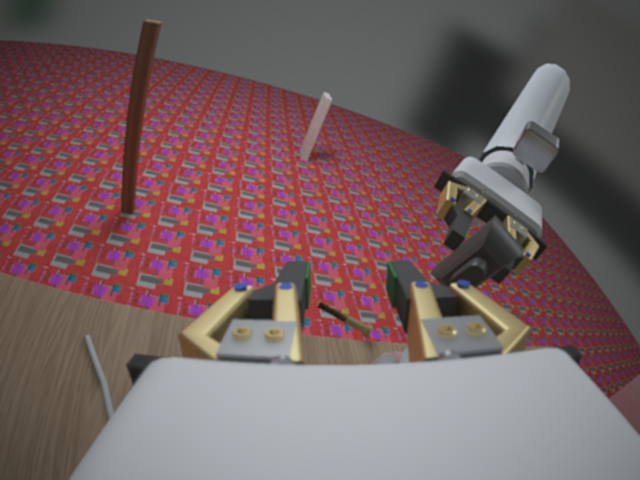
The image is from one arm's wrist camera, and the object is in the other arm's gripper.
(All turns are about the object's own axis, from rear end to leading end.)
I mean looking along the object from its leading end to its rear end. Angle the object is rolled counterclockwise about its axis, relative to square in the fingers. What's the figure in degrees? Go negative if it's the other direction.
-13

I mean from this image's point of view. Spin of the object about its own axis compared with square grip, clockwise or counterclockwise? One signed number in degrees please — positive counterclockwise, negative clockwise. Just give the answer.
-13
